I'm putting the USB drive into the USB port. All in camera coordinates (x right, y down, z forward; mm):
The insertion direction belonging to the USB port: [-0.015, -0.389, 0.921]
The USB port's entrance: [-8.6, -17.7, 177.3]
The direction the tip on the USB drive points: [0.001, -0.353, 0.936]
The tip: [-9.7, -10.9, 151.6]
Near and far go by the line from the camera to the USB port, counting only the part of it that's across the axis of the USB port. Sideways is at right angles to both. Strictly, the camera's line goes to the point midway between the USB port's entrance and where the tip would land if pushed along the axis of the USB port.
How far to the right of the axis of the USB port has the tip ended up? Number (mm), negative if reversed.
-1.9

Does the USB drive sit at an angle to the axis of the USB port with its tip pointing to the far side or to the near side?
Far side

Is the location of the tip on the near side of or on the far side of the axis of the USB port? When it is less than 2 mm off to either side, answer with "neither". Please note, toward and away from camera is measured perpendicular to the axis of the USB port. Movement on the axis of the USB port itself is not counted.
Near side

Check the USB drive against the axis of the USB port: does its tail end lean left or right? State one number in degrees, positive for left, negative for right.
1
